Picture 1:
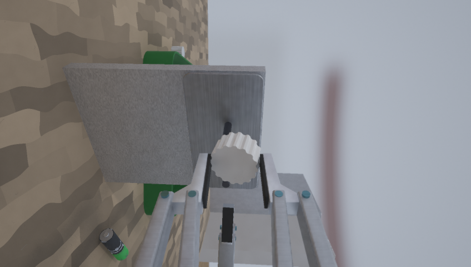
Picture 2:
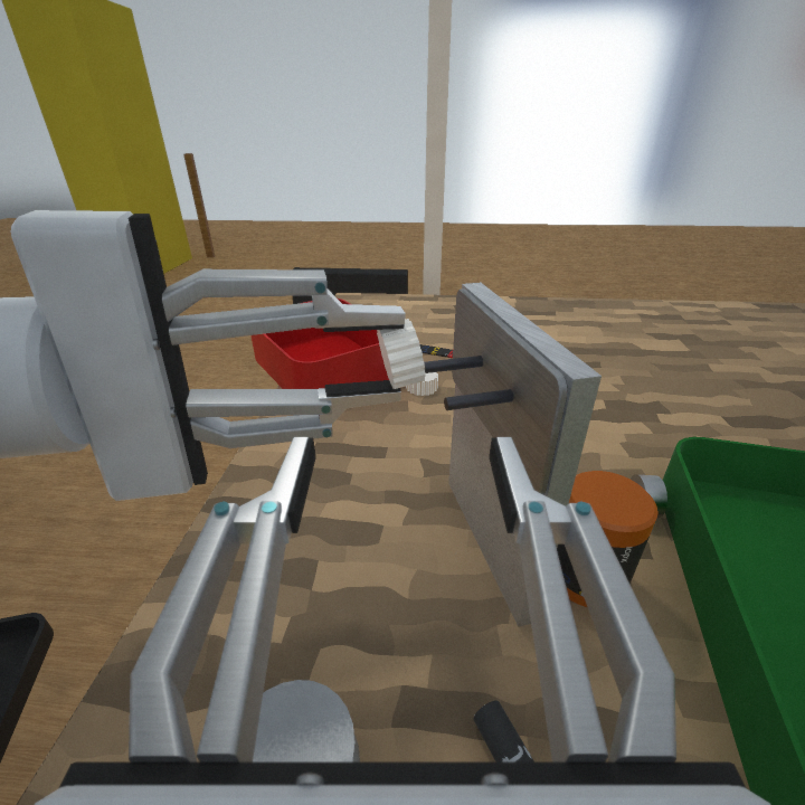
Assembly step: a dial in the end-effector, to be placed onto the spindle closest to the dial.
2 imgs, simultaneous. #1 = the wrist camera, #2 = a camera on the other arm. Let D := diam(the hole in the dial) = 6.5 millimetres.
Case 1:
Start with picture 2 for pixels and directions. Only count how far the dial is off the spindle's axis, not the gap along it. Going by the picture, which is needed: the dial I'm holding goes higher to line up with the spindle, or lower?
lower

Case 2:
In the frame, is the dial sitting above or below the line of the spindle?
Above

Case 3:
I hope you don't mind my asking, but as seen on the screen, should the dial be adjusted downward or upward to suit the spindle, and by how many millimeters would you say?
Downward, 9.5 mm

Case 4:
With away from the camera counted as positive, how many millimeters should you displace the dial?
4.1 mm

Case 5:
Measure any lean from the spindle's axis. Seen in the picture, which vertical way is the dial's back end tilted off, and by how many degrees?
Down, 8.4°

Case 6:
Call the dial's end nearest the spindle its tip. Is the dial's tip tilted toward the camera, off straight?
Yes.
